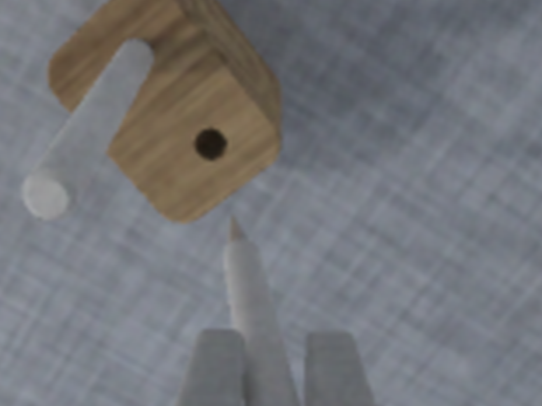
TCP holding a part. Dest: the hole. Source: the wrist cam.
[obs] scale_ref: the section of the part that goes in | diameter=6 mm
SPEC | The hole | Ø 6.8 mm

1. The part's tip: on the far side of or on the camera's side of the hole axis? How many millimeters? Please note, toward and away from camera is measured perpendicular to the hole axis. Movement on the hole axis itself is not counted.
11.6 mm to the far side

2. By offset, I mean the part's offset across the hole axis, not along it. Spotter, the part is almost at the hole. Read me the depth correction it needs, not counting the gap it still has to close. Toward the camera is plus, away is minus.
+11.6 mm

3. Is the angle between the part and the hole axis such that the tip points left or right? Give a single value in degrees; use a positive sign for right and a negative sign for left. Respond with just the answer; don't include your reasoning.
-5.3

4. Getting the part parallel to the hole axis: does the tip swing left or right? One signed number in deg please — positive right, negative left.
+5.3

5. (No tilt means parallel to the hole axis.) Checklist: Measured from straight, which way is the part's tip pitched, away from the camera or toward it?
The tip is pitched 5.8° away from the camera.

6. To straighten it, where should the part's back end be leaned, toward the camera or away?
It should be leaned away from the camera.

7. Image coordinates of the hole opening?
(210, 144)

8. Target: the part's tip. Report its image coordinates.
(233, 217)

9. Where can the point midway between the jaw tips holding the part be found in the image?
(274, 368)

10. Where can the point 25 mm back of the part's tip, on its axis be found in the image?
(242, 259)

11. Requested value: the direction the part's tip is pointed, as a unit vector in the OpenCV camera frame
[-0.08, -0.43, 0.90]

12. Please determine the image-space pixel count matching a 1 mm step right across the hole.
4.9

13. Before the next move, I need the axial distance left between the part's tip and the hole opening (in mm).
8.0

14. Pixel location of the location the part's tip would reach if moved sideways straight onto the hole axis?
(207, 157)

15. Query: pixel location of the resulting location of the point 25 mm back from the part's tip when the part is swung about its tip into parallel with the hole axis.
(227, 269)

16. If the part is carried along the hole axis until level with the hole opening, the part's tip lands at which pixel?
(235, 202)
